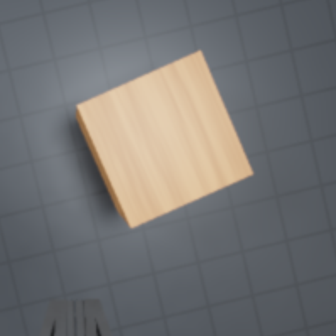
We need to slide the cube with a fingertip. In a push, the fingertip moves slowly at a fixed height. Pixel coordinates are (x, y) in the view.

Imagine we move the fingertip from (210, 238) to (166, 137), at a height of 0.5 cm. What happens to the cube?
It slides, and turns counterclockwise by about 15° (seen from above).

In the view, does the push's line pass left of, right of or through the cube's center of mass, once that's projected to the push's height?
Right of it

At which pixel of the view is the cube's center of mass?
(153, 141)
